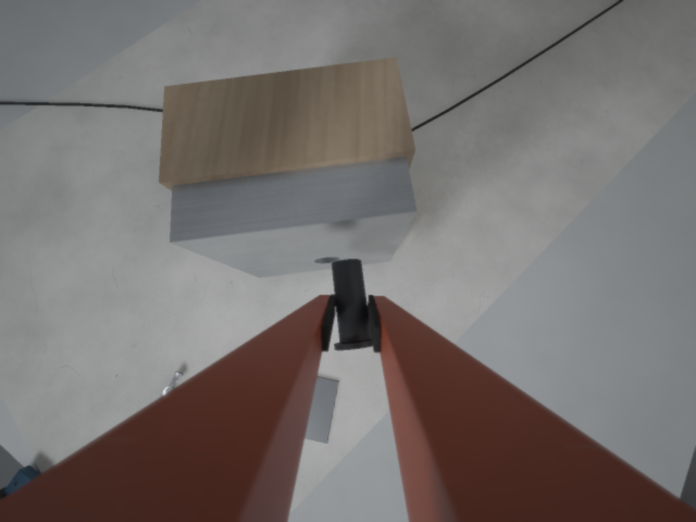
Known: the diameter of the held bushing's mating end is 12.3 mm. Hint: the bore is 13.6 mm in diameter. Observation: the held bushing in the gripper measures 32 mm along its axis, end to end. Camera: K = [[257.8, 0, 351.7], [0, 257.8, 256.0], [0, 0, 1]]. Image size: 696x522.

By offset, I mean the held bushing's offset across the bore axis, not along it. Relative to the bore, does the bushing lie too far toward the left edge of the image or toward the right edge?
It lies too far toward the right edge.
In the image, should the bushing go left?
Yes
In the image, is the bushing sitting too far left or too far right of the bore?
Right
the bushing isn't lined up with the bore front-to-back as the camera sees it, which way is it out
forward, toward the camera
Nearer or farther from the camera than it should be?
nearer
